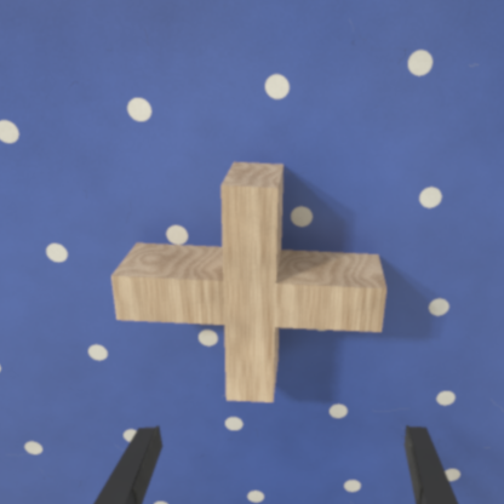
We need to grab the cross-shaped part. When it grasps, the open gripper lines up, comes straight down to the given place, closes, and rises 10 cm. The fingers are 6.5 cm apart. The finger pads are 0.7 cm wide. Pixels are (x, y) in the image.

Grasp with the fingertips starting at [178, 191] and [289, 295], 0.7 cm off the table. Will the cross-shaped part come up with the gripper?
No
